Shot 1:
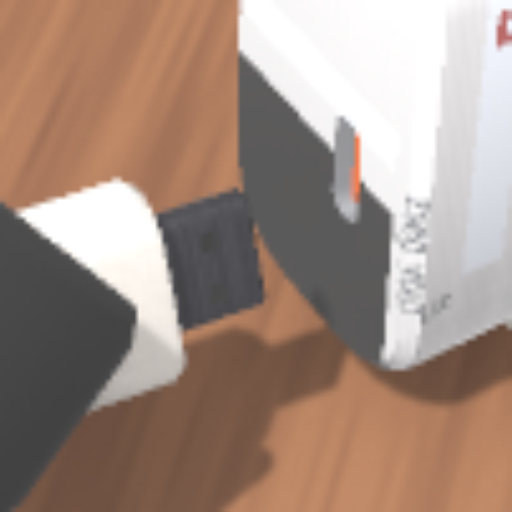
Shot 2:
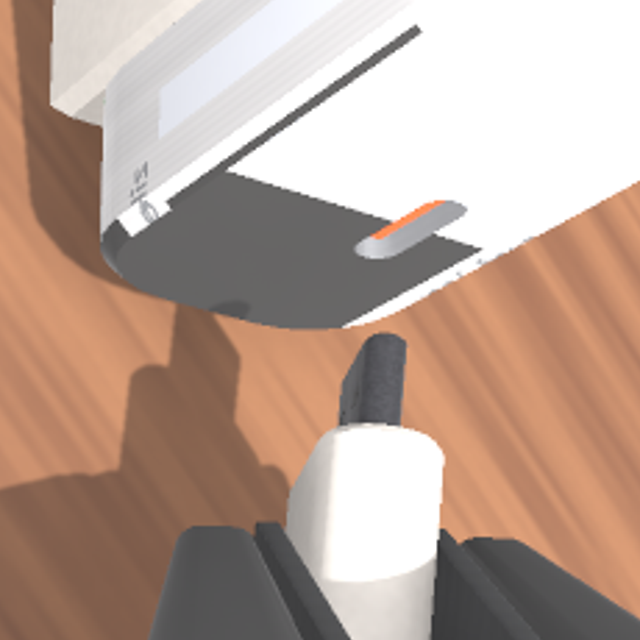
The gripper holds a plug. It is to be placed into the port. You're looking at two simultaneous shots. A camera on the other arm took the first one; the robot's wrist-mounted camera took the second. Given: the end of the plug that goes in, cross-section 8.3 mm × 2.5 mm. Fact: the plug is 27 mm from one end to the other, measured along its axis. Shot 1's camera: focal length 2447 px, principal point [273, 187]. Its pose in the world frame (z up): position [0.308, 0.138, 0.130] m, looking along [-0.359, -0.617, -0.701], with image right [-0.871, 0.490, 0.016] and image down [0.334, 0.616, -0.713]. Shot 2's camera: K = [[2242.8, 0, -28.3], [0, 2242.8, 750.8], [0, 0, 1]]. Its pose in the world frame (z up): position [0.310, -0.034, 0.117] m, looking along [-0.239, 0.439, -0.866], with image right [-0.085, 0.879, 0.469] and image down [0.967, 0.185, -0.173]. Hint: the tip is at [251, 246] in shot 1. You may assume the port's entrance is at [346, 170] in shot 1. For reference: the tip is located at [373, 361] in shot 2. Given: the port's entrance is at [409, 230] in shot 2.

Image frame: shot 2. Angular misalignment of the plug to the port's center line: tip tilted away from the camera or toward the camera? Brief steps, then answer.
If it were straight, the plug would be seen about 68° from end-on
It's seen about 64° from end-on
Its rear end leans 68 - 64 = 4° toward the camera, so its tip points away from the camera
Answer: away
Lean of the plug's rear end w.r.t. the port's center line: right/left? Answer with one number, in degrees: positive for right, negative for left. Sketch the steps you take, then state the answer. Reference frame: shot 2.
Tip at [373, 361]
10 mm back along its center line: [360, 516]
If it were straight, that would be at [373, 520]
The difference has a component of 12.8 px left
At about 17.27 px/mm, that's 12.8 / 17.27 = 0.7 mm
Its rear end leans asin(0.7 / 10) = 4° that way, so its tip points right
Answer: -4
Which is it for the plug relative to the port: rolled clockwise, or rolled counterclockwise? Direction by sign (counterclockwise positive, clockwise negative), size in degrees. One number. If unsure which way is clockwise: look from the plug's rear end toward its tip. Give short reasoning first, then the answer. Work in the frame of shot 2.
Across its tip, its midline runs from [353, 358] to [394, 364]
Matched to the port, that would run from [356, 355] to [390, 368]
So it's rolled about 24° counterclockwise
Answer: 24
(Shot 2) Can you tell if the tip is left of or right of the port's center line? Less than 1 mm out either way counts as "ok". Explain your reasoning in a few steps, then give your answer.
Tip at [373, 361], port at [409, 230]
Gap along the axis ≈ 7.2 mm
Pushed straight in, it lands at [373, 250]
Its miss has a component of 35.9 px left
Scale that way ≈ 16.98 px/mm
Offset = 35.9 / 16.98 = 2.1 mm
Answer: left
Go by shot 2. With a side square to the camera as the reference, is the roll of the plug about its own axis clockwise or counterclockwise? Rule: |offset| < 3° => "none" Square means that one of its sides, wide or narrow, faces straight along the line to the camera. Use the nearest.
clockwise
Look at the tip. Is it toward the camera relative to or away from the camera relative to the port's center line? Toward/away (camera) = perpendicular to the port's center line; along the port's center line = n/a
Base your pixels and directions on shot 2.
away
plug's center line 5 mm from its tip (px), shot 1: [181, 269]
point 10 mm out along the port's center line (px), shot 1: [215, 227]
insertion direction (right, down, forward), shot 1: [0.85, -0.36, 0.39]
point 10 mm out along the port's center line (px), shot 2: [410, 388]
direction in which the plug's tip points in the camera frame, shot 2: [0.13, -0.95, 0.27]
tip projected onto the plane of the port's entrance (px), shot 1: [344, 205]
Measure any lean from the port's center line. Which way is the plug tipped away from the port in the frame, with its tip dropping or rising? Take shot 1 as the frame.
dropping
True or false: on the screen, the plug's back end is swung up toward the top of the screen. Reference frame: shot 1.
True
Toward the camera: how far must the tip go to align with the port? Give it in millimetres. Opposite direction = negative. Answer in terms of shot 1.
2.6
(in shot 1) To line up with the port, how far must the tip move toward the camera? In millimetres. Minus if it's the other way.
2.6
